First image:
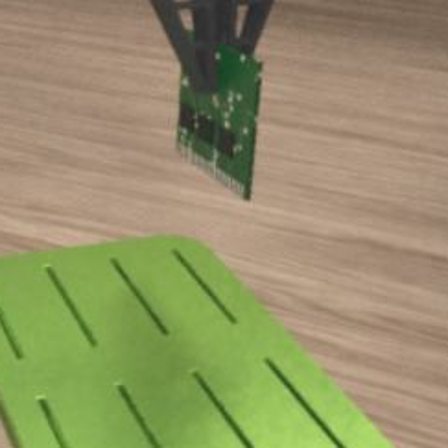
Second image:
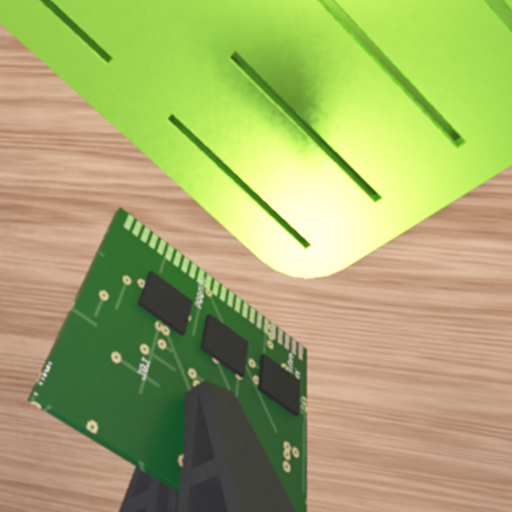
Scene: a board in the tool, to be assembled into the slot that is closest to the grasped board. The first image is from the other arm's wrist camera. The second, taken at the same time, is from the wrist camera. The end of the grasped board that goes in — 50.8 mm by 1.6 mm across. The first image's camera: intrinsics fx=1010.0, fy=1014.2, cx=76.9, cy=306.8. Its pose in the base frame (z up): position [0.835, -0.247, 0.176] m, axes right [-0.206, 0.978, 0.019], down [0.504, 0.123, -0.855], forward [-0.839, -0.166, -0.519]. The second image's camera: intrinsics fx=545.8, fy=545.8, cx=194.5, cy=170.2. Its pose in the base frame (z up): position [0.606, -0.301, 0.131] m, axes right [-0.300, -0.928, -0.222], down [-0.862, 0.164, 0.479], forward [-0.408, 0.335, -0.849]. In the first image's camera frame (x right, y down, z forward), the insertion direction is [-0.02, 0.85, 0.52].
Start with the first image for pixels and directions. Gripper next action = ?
Swing the board's back end 5.5° toward the camera, pivoting on its leading end. Move the board 0.6 mm right and 1.1 mm toward the camera. Then push it straight in.

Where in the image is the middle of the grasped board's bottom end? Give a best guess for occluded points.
(210, 174)

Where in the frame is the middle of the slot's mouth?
(202, 283)

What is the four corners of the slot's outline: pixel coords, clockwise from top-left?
(170, 249), (175, 248), (238, 321), (232, 322)

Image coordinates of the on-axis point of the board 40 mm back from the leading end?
(220, 45)

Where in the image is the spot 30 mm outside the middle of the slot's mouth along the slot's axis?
(209, 200)

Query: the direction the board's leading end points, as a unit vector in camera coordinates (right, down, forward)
[-0.01, 0.90, 0.43]

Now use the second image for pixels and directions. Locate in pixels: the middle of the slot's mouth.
(241, 184)

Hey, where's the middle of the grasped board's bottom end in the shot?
(216, 283)

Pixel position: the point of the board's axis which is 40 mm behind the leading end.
(178, 487)

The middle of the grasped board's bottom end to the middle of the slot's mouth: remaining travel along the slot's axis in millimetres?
38.4 mm

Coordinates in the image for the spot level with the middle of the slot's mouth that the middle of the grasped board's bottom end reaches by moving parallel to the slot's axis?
(244, 187)

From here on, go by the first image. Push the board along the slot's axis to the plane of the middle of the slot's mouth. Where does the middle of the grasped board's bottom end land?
(200, 281)
